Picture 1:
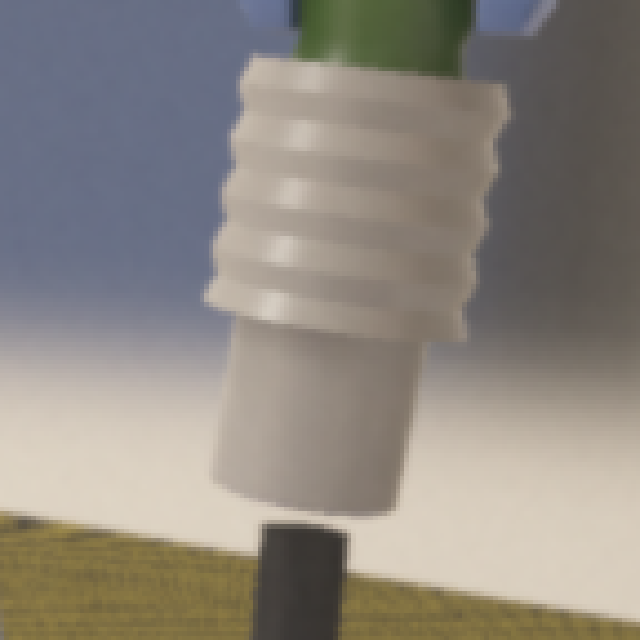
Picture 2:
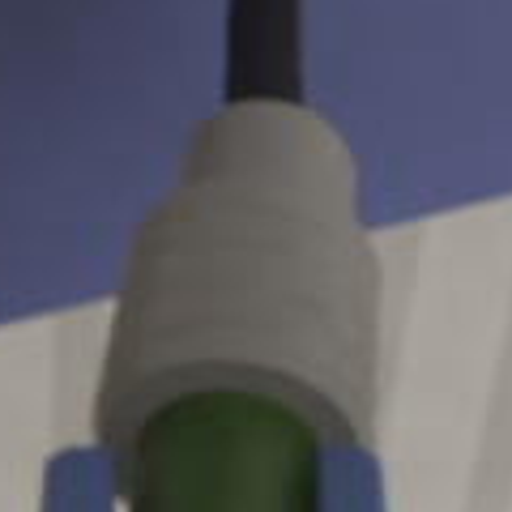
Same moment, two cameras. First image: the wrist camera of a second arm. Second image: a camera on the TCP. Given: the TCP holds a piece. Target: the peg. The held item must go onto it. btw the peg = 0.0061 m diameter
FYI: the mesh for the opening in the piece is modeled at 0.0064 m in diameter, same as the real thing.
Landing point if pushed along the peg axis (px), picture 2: [265, 149]

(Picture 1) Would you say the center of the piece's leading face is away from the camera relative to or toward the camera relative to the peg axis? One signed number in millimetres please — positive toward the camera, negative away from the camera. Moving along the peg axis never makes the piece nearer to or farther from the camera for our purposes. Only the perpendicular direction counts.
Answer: 2

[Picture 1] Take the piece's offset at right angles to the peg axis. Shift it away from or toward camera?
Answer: Away
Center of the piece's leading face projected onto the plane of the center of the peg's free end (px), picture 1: [297, 534]

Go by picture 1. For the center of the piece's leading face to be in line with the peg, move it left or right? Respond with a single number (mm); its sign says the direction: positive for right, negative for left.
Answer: 1
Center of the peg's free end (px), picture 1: [305, 530]
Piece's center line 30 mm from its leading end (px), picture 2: [228, 464]
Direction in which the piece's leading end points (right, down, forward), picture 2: [0.10, -0.69, 0.72]
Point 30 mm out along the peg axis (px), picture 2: [261, 452]
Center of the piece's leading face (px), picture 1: [301, 493]
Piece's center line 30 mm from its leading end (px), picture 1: [377, 64]
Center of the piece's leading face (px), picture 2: [265, 172]
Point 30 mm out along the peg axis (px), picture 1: [348, 105]
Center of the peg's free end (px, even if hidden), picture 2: [262, 168]

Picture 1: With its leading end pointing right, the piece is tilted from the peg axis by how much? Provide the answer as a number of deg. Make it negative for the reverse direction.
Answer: -4

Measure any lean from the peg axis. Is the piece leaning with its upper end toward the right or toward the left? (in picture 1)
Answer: Its upper end is leaning toward the right.

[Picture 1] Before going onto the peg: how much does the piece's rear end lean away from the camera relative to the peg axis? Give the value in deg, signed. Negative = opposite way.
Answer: -1
